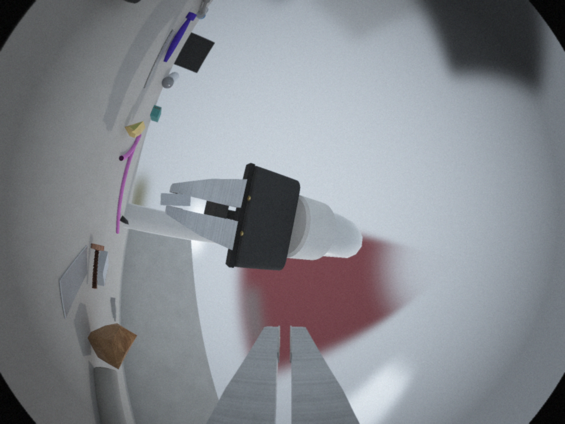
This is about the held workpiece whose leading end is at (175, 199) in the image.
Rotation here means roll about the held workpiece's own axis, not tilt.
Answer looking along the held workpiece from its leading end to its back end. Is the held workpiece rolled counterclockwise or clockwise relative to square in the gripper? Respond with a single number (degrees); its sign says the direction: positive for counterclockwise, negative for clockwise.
11
